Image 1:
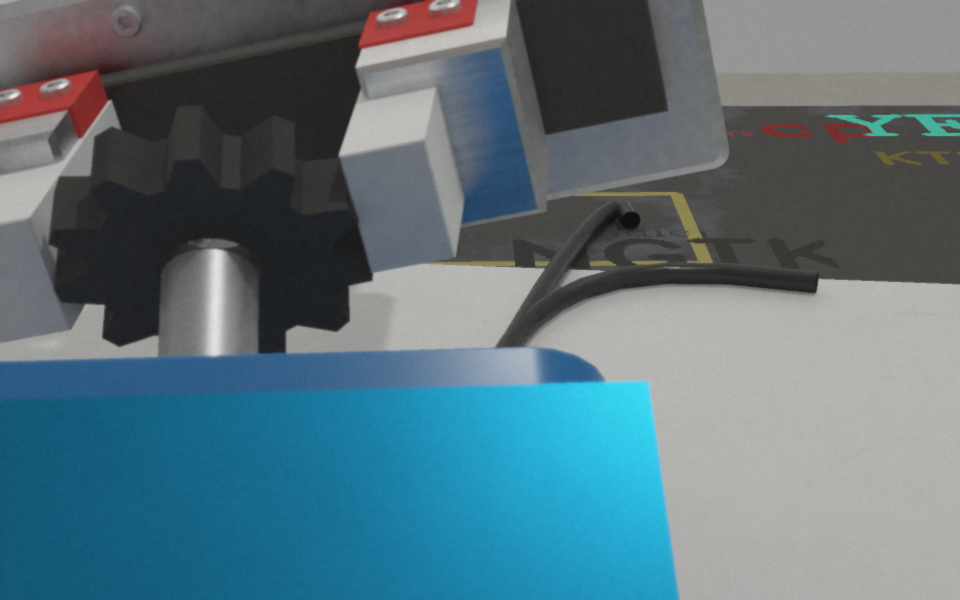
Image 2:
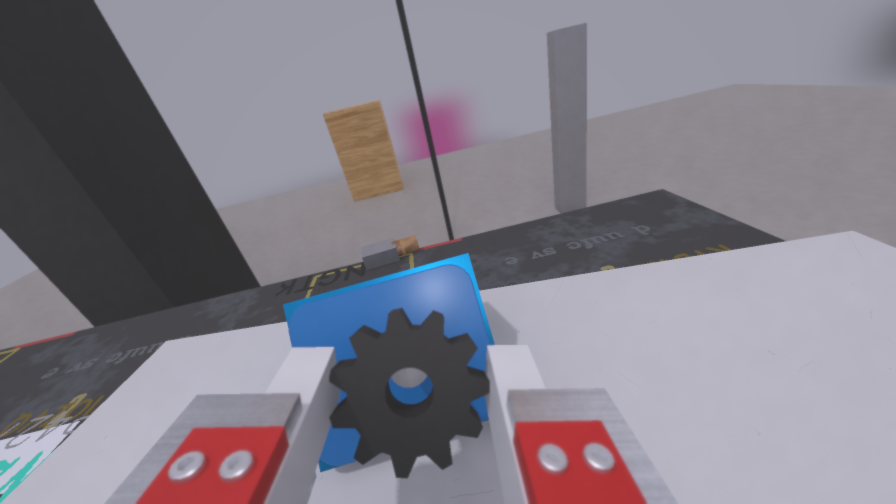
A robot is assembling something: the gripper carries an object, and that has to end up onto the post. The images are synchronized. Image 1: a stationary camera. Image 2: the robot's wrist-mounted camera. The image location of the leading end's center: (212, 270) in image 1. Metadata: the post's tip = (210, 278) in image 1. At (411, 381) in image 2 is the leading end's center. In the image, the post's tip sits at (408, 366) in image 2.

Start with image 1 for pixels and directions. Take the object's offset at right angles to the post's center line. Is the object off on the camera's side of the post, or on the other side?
the other side
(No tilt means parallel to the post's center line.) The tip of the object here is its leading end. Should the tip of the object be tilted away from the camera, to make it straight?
Yes
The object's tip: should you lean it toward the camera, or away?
away
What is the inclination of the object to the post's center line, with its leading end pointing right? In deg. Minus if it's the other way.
0
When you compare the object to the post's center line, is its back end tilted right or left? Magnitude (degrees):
0 degrees
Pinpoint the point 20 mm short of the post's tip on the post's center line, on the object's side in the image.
(213, 162)
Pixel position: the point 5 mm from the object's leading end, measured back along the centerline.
(213, 242)
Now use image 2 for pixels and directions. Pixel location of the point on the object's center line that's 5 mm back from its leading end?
(410, 387)
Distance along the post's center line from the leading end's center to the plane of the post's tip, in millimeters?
4 mm
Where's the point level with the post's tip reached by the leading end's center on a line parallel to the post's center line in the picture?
(412, 377)
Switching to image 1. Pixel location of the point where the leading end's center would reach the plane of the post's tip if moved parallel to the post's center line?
(211, 294)
